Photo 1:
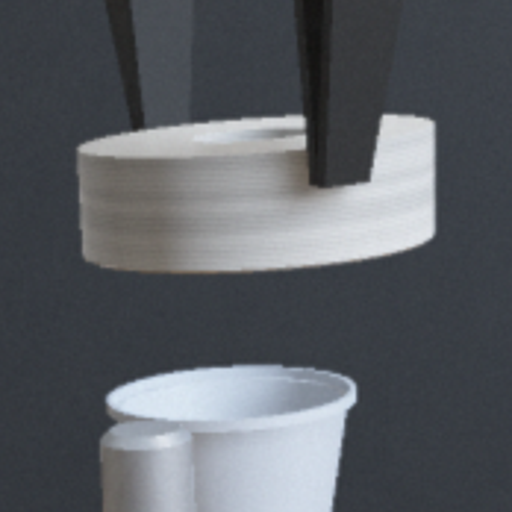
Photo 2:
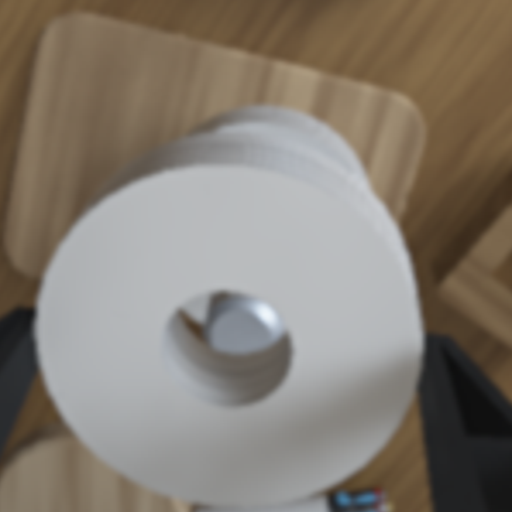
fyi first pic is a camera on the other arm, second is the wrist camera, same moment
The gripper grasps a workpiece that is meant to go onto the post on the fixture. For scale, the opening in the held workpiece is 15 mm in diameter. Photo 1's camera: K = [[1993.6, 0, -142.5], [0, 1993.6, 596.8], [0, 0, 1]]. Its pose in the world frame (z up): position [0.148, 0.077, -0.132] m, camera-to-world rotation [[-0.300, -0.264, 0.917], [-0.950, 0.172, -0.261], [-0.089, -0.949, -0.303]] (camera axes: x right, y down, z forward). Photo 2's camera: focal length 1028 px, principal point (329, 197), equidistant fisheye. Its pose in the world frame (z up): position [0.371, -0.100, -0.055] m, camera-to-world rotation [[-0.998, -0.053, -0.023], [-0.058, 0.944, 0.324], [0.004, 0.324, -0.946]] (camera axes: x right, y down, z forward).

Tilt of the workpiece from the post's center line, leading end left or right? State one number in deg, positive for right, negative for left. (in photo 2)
0.0

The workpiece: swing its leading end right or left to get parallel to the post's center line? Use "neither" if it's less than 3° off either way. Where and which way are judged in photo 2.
neither

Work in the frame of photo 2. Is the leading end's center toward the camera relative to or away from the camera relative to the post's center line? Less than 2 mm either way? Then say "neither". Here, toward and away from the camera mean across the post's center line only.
toward

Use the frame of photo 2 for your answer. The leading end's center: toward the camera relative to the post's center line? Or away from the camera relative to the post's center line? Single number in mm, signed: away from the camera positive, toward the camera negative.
-16.2
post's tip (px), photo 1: (145, 428)
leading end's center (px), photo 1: (255, 243)
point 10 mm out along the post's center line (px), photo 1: (141, 352)
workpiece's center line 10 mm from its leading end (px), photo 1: (253, 165)
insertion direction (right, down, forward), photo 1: [0.09, 0.95, 0.30]
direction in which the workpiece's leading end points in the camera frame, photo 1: [0.09, 0.95, 0.30]
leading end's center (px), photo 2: (236, 300)
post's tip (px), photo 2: (241, 337)
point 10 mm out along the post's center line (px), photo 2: (236, 368)
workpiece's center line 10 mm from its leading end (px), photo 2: (229, 336)
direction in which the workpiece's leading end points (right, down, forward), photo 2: [0.00, -0.32, 0.95]
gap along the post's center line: 22.0 mm
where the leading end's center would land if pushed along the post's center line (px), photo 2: (248, 237)
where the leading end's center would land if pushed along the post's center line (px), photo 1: (260, 410)
